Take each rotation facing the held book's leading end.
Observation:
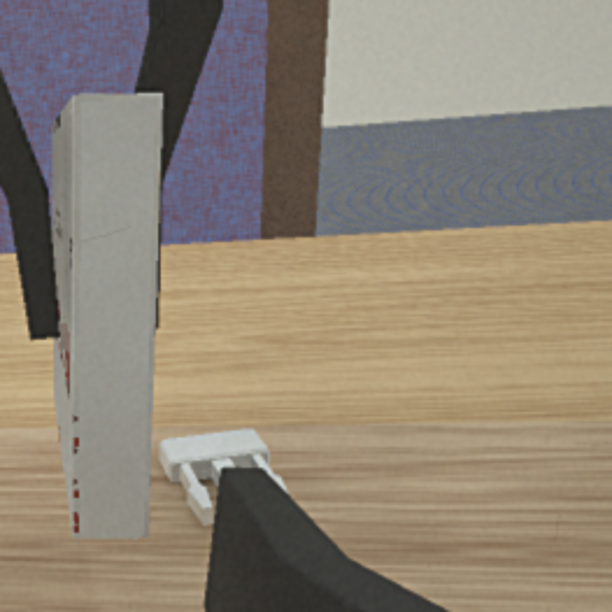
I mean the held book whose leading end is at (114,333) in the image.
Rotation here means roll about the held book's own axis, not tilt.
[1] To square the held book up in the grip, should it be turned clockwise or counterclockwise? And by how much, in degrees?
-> 5° counterclockwise
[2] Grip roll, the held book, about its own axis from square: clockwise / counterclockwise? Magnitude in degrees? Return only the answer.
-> 5° clockwise
